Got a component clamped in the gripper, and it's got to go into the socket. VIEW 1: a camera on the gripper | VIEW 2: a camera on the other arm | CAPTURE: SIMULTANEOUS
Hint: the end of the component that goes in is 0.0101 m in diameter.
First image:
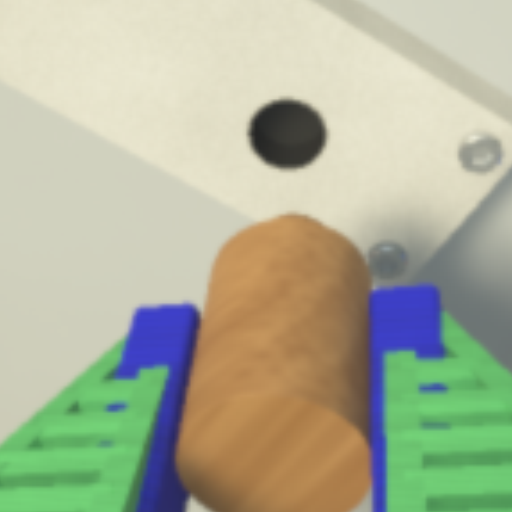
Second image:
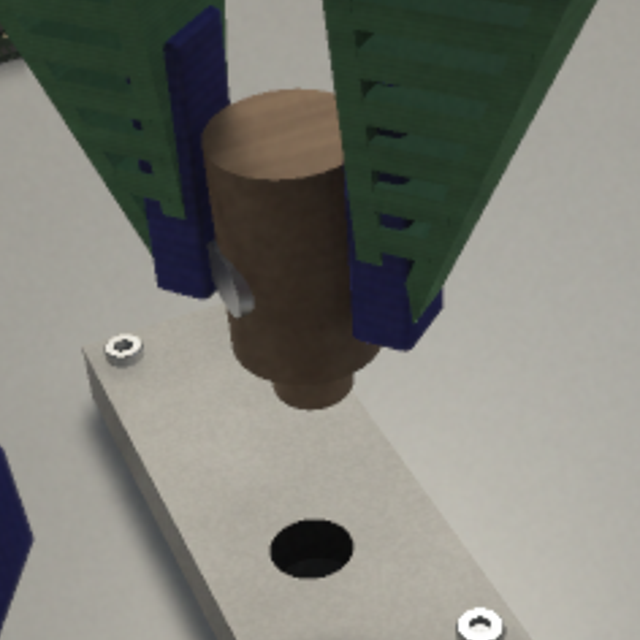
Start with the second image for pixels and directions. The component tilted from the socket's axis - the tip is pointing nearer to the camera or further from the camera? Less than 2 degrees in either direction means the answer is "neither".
neither

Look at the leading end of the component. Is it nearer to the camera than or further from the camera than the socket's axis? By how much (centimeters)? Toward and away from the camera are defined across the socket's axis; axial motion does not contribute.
nearer, 0.10 cm

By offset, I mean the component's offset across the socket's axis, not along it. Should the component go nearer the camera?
No
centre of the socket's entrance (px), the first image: x=287, y=135
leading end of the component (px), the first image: x=294, y=246
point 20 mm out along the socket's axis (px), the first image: x=278, y=209
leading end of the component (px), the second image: x=313, y=384
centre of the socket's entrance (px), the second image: x=311, y=548
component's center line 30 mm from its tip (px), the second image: x=291, y=178
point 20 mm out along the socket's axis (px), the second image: x=300, y=437
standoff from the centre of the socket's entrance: 2.93 cm
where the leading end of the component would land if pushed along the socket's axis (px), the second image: x=329, y=552
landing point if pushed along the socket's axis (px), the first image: x=304, y=131
